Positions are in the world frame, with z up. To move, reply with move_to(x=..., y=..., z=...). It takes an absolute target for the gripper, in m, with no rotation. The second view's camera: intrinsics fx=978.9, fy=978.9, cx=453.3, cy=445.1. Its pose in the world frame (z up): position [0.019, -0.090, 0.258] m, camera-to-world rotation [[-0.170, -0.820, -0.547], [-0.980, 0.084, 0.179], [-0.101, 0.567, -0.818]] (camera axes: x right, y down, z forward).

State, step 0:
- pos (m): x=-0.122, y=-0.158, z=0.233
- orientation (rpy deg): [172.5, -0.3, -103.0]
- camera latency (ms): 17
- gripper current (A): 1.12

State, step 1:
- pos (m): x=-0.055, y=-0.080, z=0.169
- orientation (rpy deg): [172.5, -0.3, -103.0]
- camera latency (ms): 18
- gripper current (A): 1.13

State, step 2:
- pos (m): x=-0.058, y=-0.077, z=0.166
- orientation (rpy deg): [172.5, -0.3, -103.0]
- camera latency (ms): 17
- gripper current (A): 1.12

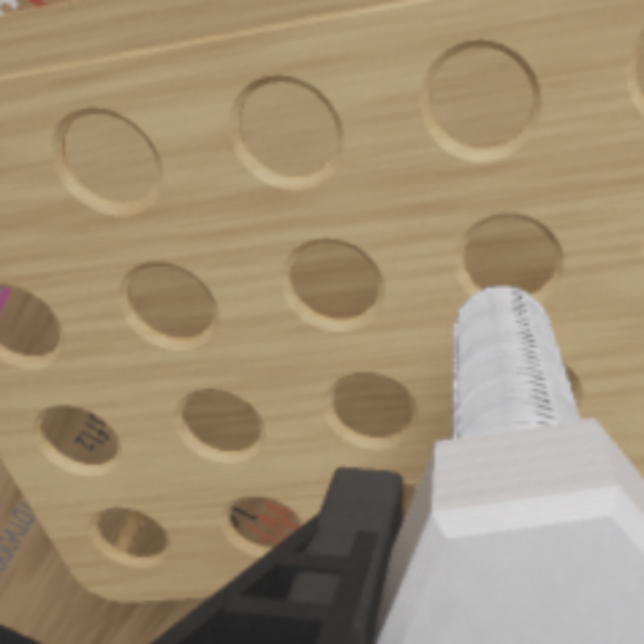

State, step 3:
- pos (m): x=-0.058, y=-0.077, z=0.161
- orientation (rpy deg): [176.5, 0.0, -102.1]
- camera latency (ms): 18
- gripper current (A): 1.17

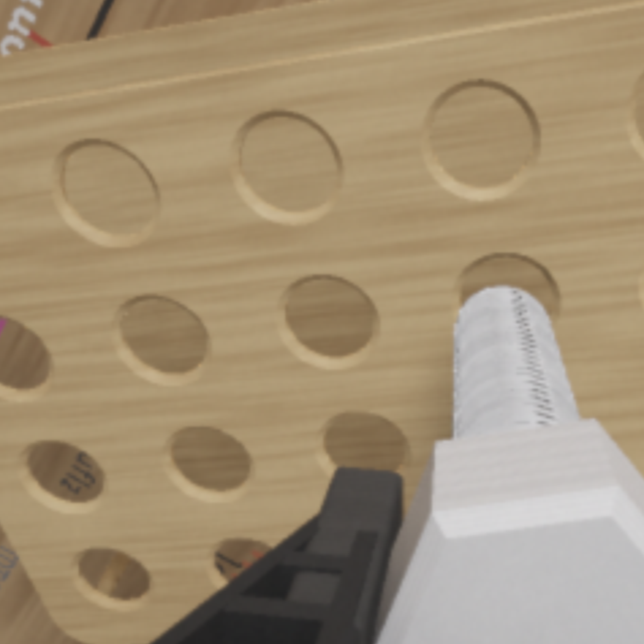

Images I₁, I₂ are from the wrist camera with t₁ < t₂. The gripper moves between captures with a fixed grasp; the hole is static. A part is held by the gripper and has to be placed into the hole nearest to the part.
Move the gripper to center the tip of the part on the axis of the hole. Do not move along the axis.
move_to(x=-0.058, y=-0.077, z=0.161)
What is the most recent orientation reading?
[176.5, 0.0, -102.1]
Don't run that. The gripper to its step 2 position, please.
move_to(x=-0.058, y=-0.077, z=0.166)
